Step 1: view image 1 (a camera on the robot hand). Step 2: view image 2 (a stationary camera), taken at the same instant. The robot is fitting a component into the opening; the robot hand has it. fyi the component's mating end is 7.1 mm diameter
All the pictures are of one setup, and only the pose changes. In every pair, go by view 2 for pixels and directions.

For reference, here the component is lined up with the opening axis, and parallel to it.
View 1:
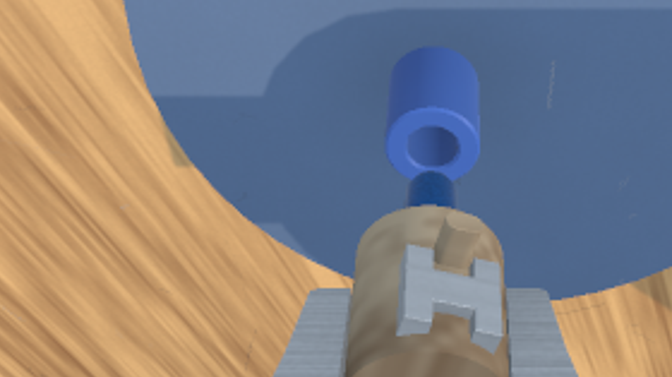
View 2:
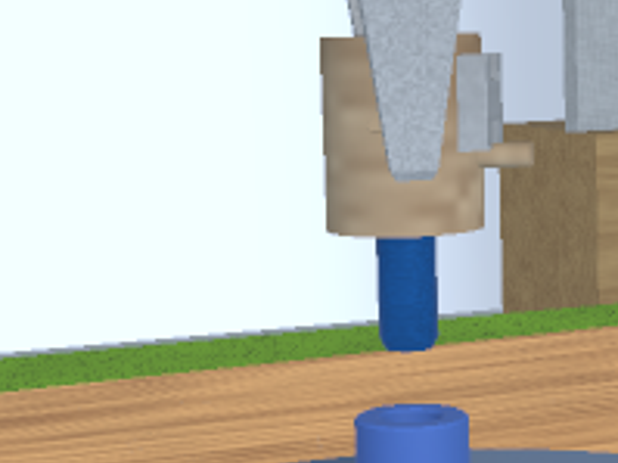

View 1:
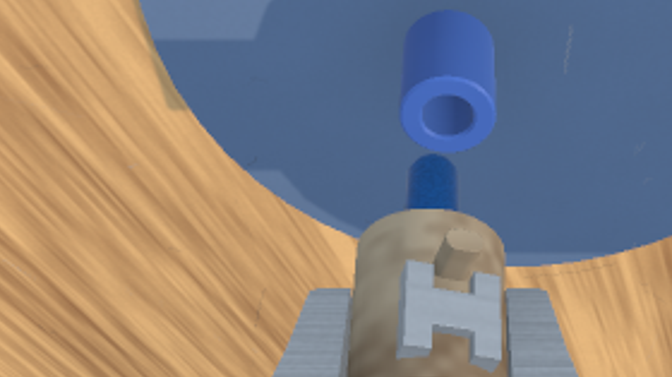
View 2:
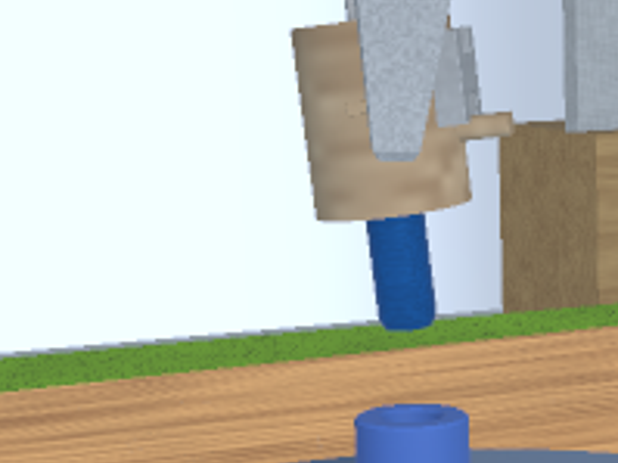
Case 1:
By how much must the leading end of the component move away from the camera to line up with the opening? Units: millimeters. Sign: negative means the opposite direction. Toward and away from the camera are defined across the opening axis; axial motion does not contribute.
-1.9

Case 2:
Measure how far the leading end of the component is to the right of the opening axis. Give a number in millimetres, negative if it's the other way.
0.1

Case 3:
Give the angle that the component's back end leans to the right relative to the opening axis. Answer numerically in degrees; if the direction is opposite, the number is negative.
-6
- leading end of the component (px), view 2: (409,326)

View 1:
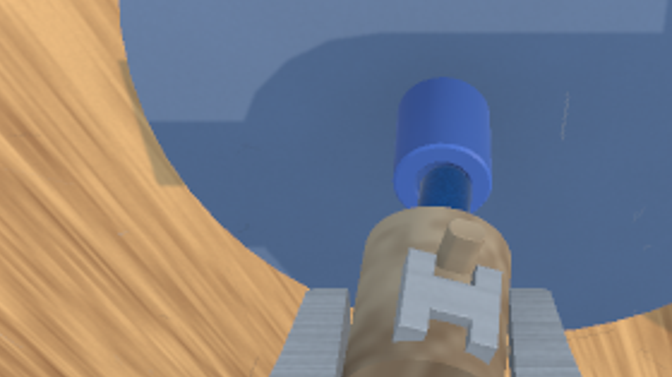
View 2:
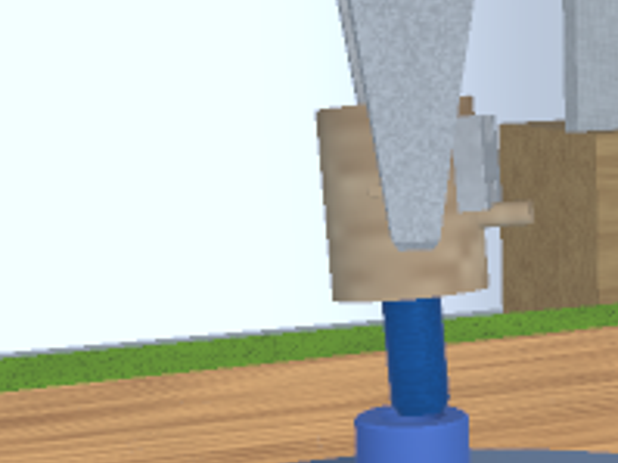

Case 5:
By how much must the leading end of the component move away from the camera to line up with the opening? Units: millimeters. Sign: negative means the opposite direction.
0.5

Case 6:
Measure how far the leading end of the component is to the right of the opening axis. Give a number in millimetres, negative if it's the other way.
1.2

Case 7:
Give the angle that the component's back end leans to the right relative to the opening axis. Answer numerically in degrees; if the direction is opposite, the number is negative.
-3
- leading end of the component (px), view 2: (421,412)
